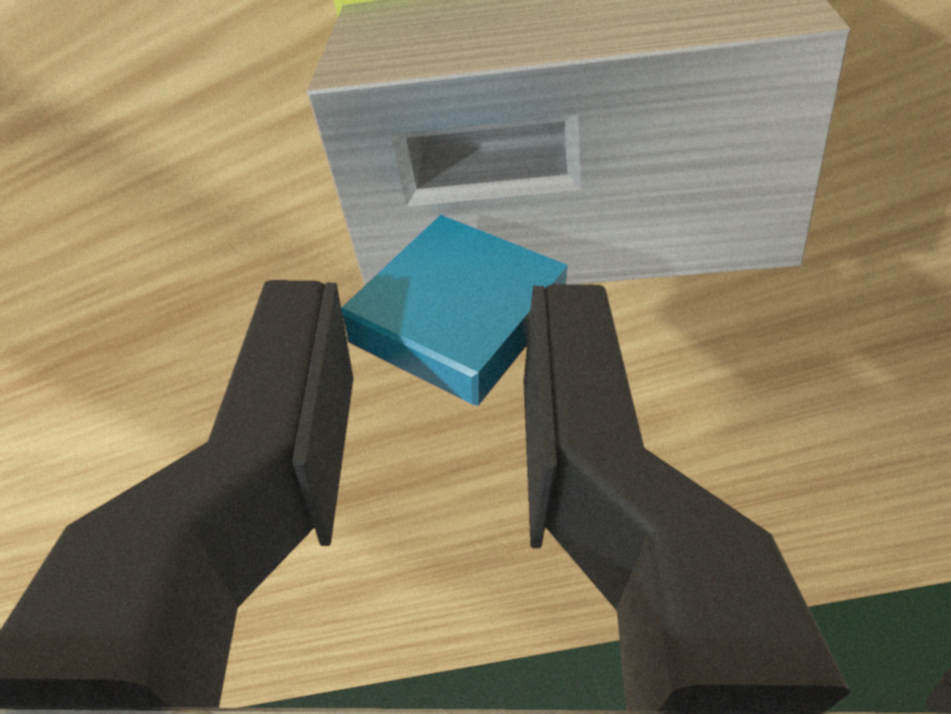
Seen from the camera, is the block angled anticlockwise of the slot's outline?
No
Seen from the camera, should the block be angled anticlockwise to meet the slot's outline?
Yes
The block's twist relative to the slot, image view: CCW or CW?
CW
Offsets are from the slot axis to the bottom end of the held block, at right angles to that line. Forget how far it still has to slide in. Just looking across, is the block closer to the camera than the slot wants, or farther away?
farther away
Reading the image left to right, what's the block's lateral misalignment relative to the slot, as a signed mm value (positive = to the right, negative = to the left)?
+3.0 mm
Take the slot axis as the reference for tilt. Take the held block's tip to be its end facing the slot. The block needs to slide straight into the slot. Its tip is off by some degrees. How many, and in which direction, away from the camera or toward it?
4 degrees, toward the camera.
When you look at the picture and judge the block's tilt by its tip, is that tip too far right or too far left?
The tip is too far right.
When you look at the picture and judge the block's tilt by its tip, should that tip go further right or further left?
The tip should go further left.
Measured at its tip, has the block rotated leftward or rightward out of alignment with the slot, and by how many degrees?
Rightward, 31°
